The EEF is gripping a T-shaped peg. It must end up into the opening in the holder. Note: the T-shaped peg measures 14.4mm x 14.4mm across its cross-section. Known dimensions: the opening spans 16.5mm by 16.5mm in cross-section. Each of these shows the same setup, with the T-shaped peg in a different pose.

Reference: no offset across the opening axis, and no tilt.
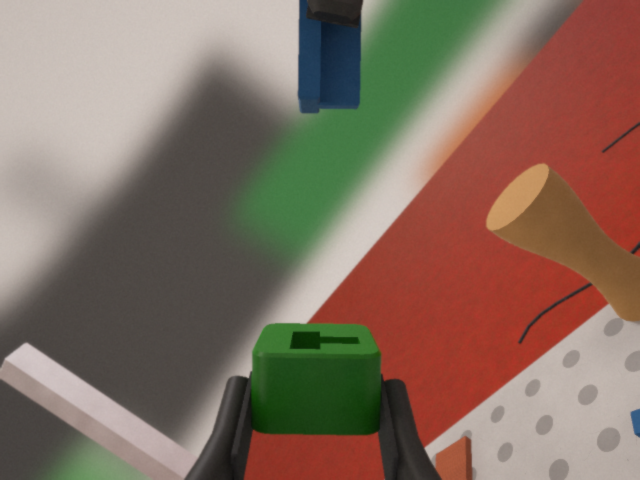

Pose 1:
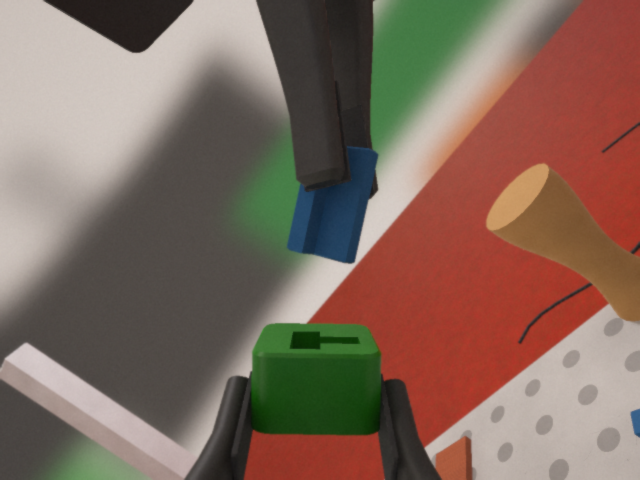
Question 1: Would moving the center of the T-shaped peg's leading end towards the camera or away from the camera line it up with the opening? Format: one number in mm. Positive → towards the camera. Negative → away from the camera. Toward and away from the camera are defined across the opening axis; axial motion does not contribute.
4.3
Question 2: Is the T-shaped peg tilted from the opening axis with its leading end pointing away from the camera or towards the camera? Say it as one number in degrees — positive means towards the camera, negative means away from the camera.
0
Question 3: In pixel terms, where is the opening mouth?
[325, 339]
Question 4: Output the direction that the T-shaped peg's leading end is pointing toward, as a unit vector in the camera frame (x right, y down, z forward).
[-0.21, 0.98, 0.03]

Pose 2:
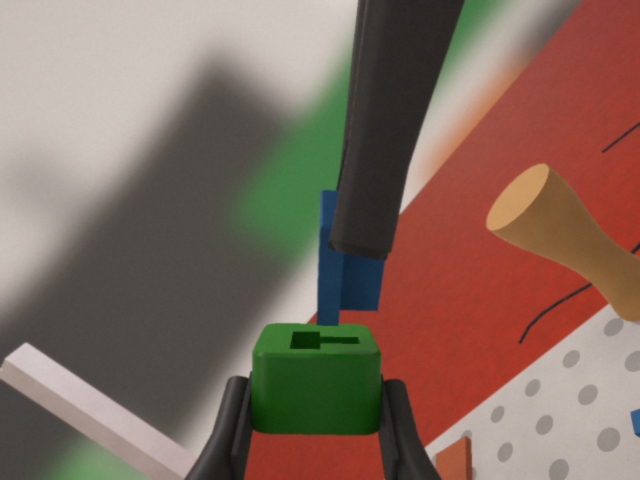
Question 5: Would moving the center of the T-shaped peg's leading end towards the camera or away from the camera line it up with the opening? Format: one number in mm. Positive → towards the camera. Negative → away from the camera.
-0.1
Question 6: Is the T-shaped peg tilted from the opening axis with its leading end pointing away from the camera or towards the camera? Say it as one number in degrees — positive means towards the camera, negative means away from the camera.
-34
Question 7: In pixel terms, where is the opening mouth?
[325, 339]
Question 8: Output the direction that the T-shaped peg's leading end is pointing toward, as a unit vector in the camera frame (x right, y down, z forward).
[-0.02, 0.81, 0.58]

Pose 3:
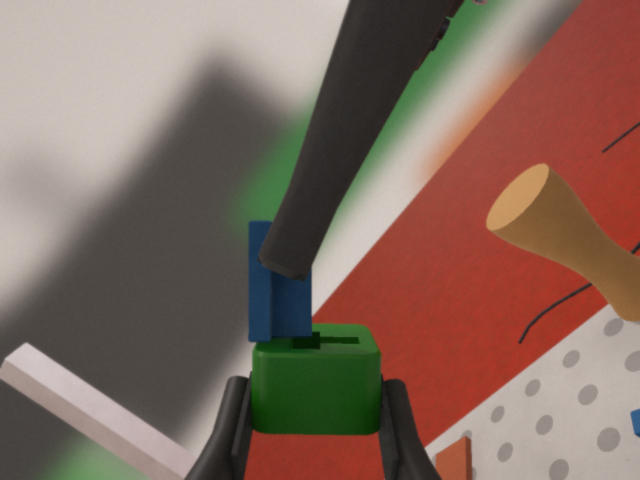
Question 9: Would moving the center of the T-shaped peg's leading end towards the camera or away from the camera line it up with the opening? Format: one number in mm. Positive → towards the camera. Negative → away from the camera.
0.8
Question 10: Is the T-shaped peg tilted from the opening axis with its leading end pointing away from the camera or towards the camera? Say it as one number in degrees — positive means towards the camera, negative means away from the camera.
2
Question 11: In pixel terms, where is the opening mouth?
[325, 339]
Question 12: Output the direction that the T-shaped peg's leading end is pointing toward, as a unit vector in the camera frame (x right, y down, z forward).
[0.00, 1.00, -0.02]

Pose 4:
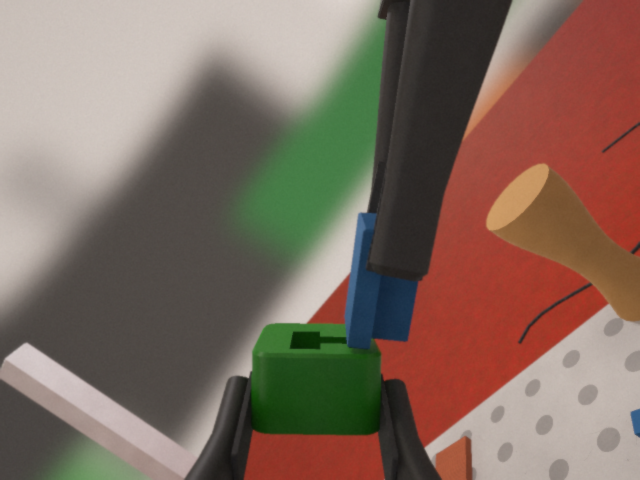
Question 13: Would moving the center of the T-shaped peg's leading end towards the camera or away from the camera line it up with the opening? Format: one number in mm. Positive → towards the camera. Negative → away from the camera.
-0.9
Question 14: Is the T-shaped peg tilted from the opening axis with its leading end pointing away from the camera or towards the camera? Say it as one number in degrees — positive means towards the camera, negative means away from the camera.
-16
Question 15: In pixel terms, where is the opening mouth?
[325, 339]
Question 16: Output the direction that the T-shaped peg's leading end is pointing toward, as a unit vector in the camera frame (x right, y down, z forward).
[-0.10, 0.95, 0.30]

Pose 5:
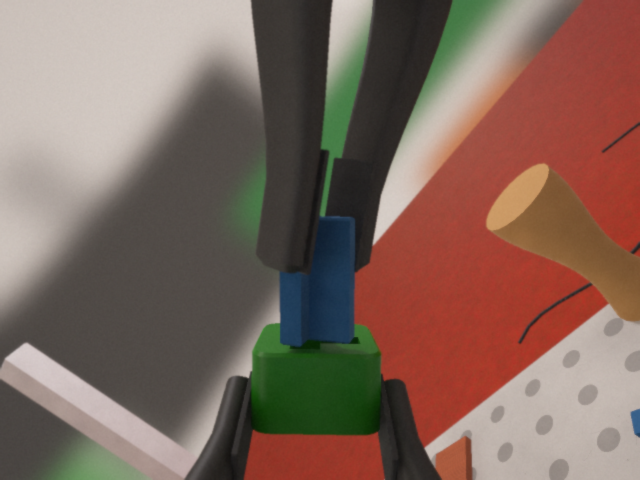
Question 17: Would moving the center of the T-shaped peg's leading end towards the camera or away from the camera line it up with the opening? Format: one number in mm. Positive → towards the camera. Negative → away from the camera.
-5.6
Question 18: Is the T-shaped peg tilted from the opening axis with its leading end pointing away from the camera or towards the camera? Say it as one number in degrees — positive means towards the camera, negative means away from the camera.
-5
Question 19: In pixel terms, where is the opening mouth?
[325, 339]
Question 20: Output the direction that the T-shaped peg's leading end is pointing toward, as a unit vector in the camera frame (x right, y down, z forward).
[0.00, 0.99, 0.11]

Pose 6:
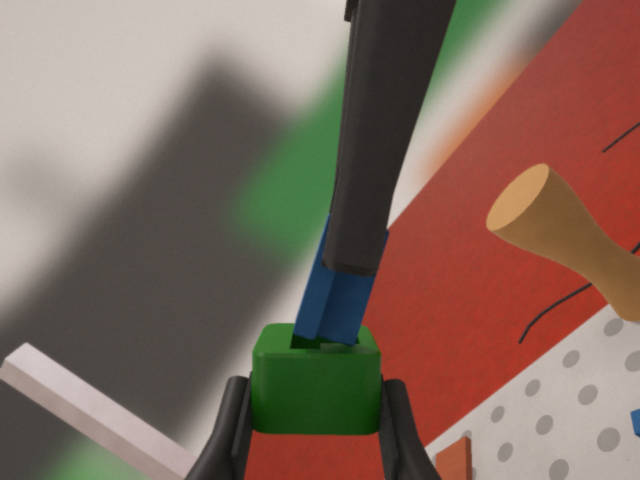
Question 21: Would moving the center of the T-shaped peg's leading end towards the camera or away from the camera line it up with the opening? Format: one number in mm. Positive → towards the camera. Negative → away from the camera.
-4.7
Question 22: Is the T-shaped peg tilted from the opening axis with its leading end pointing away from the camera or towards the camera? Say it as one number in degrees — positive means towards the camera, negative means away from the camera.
1
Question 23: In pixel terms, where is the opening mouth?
[325, 339]
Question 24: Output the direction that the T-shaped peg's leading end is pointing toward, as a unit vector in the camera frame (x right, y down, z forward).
[-0.30, 0.96, 0.01]

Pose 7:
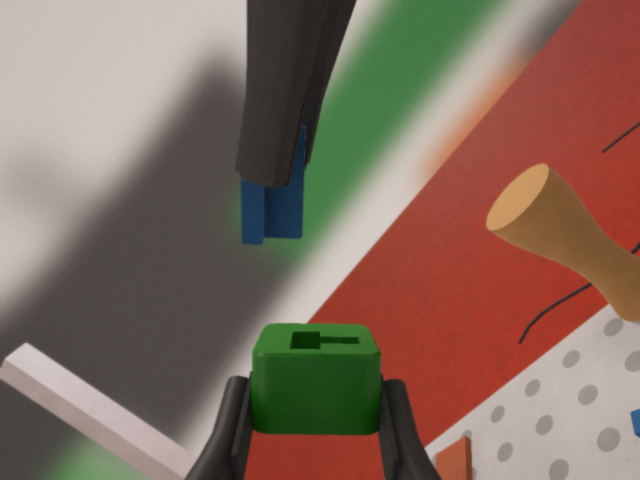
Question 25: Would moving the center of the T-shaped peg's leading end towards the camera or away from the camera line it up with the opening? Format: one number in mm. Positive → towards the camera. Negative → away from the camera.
7.7
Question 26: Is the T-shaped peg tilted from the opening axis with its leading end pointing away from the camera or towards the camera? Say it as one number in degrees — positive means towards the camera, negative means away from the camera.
-18
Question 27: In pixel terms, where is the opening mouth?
[325, 339]
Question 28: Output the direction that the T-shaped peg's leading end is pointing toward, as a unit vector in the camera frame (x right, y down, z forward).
[-0.04, 0.94, 0.34]
